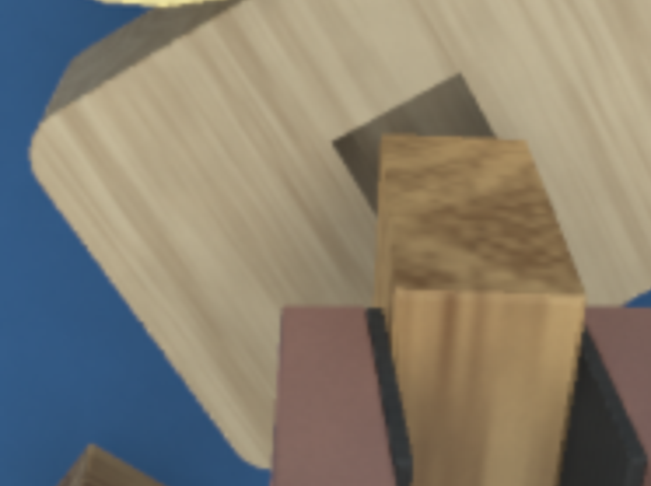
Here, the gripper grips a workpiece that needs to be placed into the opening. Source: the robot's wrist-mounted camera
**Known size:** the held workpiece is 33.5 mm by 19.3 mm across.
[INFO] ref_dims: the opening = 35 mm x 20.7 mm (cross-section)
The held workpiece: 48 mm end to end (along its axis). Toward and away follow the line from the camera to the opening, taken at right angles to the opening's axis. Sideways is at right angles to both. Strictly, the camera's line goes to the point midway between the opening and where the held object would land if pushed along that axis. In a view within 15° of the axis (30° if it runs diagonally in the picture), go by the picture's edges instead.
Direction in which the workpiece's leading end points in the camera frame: [0.07, -0.50, 0.86]
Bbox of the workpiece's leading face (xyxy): [375, 137, 519, 353]
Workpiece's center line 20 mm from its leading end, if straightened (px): [465, 318]
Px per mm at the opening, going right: 6.9
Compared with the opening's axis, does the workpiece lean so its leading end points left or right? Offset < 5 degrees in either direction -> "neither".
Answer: neither
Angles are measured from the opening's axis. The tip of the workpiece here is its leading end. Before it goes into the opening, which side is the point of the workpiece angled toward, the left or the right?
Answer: It's angled toward the right.
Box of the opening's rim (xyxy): [330, 71, 565, 330]
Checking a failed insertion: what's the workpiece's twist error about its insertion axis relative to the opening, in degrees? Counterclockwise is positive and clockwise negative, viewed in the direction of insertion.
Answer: -31.1°
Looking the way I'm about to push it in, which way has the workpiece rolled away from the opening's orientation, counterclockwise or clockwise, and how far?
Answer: Clockwise, 31.1°.
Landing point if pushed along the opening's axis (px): [436, 220]
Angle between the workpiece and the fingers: 4.0 degrees
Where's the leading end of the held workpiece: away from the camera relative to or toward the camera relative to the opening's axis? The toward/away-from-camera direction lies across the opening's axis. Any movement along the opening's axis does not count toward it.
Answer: Away
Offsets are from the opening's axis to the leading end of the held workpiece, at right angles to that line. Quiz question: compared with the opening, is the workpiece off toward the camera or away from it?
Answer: Away from it
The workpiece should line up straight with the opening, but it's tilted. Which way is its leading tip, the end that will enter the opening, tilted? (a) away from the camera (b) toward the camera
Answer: a
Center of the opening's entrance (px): [452, 206]
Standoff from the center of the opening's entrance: 10.0 mm
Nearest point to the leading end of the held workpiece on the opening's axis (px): [462, 235]
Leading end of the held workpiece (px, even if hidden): [445, 249]
